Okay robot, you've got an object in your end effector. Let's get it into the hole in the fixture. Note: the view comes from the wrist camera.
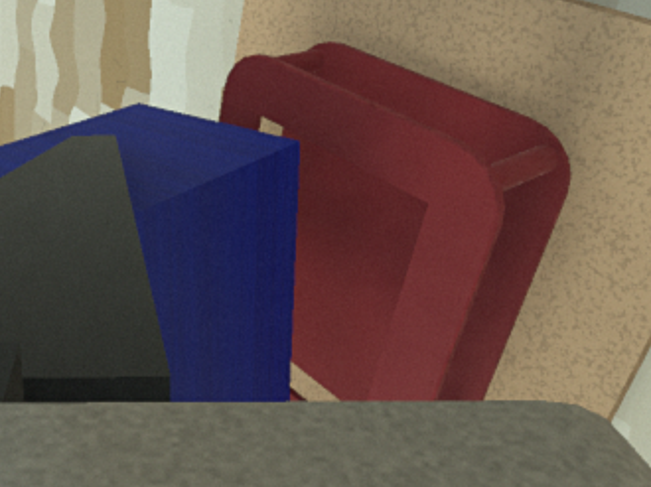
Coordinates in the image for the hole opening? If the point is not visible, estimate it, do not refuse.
[304, 279]
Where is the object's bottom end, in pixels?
[213, 249]
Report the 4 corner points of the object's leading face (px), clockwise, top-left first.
[139, 102], [300, 140], [290, 400], [148, 330]
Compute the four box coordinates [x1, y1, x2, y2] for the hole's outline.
[217, 113, 428, 445]
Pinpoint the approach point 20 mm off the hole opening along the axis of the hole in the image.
[236, 308]
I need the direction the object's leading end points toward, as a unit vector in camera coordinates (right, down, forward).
[0.69, -0.29, 0.66]
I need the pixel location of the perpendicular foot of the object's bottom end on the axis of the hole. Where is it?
[266, 295]
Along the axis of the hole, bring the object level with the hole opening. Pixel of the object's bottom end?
[251, 235]
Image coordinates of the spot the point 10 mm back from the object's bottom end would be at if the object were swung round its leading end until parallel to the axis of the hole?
[177, 262]
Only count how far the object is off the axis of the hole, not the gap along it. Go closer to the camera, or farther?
Closer.
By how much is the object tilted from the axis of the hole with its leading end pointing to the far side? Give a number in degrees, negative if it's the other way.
5
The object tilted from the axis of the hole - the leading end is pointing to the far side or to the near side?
Far side
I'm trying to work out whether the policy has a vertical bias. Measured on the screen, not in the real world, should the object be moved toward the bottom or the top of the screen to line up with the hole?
Bottom
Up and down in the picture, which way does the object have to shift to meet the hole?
Down
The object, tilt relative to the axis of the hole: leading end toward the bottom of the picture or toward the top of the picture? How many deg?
6° up
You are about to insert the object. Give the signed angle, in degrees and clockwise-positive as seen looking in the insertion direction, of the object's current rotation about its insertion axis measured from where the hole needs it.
-10°
